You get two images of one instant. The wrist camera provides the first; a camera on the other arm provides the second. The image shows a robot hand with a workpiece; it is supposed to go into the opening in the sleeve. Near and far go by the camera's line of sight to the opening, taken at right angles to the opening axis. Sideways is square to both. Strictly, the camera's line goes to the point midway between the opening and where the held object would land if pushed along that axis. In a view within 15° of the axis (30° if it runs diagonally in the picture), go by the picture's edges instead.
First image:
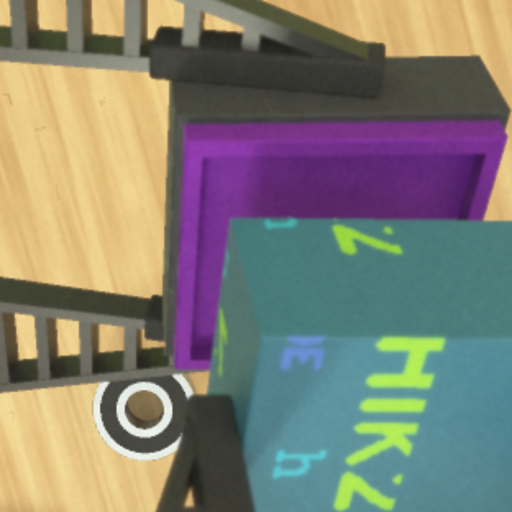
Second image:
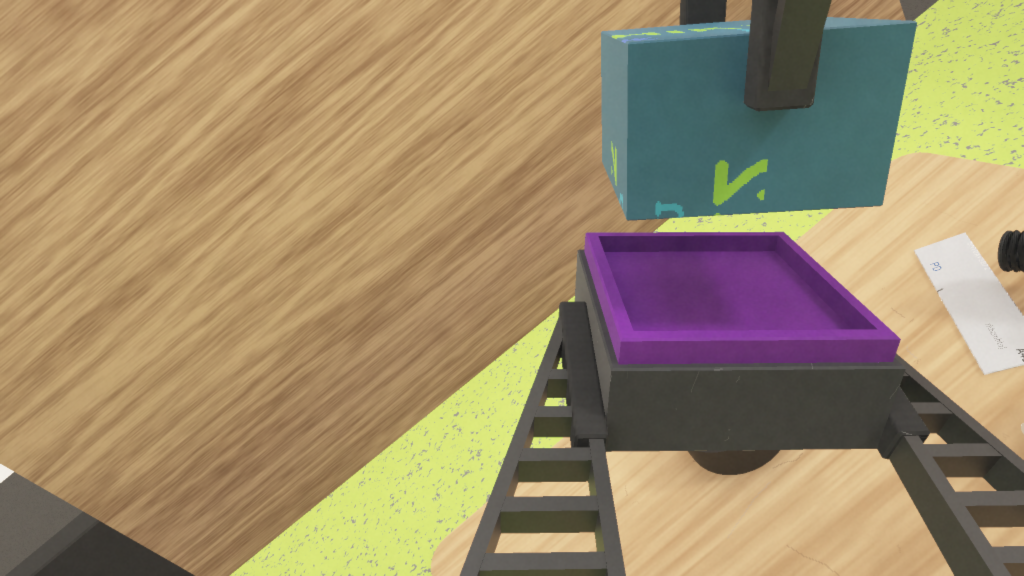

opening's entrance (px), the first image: [324, 266]
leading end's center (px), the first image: [347, 334]
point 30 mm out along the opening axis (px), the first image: [355, 394]
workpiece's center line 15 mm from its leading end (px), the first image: [372, 400]
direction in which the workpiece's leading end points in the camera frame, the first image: [-0.01, -0.62, 0.79]
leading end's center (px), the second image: [718, 181]
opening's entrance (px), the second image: [717, 275]
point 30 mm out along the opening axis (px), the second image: [742, 129]
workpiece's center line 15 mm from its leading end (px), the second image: [724, 99]
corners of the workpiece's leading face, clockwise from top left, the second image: [602, 162], [787, 151], [882, 206], [626, 221]
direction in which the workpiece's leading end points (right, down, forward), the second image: [0.07, 0.91, 0.42]
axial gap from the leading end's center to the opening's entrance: 0.0201 m
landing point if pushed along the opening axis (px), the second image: [703, 275]
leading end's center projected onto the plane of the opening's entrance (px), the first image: [327, 252]

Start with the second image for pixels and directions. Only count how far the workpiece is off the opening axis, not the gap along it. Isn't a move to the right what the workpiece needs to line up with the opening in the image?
Yes

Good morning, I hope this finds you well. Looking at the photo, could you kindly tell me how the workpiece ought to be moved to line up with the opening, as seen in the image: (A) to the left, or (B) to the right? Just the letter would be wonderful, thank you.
B

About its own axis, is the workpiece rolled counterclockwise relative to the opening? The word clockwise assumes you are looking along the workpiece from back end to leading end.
no

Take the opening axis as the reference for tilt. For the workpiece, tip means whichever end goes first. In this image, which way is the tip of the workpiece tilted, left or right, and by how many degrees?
Right, 5 degrees

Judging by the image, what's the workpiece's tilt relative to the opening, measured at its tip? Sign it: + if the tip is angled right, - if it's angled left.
5°

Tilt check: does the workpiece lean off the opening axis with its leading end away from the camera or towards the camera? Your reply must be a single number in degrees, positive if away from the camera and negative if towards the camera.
-1

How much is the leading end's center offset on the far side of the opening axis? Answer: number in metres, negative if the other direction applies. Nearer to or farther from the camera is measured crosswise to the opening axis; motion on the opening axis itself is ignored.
-0.0010

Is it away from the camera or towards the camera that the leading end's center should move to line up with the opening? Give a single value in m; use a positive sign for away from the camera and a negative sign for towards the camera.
+0.0010

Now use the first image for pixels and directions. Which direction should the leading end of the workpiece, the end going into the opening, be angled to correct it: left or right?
right

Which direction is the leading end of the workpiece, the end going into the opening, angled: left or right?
left
